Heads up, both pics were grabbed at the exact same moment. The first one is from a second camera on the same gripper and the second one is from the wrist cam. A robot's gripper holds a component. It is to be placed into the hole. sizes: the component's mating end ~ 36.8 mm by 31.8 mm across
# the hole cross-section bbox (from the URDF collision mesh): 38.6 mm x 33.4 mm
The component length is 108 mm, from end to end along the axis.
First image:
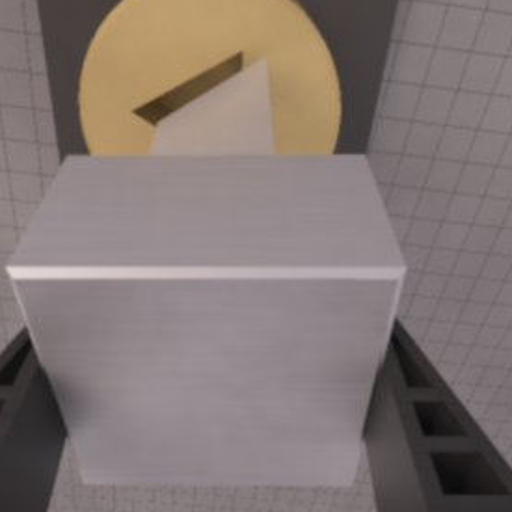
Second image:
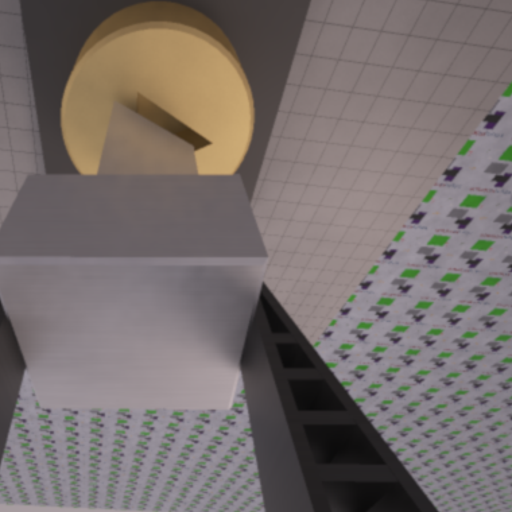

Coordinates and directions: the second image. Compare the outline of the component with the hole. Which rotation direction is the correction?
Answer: Clockwise
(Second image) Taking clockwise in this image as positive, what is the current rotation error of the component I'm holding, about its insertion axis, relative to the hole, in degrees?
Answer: -4°
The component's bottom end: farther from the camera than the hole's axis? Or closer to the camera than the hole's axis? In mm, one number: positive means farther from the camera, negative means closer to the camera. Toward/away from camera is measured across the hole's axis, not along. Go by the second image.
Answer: 0
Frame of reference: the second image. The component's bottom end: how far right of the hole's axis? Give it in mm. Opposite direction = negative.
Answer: -8
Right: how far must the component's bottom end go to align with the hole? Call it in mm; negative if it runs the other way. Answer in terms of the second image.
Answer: 8
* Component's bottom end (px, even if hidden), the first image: (228, 120)
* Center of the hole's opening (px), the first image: (203, 116)
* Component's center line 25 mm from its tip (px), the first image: (226, 157)
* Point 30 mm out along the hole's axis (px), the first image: (196, 150)
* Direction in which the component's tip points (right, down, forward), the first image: [0.01, -0.67, 0.74]
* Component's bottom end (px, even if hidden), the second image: (142, 145)
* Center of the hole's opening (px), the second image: (161, 140)
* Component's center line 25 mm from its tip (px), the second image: (141, 172)
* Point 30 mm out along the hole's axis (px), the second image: (162, 178)
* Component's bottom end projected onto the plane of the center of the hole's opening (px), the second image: (143, 140)
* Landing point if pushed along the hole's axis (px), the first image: (229, 115)
